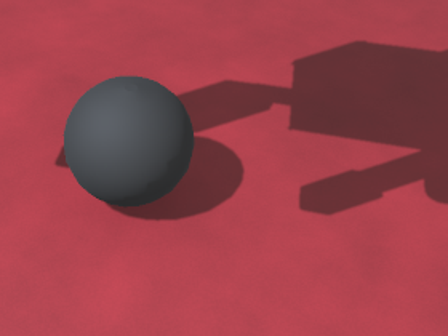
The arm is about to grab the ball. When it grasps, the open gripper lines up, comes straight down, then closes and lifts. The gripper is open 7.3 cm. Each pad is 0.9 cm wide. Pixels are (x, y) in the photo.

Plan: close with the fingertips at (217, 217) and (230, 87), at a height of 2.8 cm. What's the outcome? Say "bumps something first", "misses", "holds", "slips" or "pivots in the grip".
misses
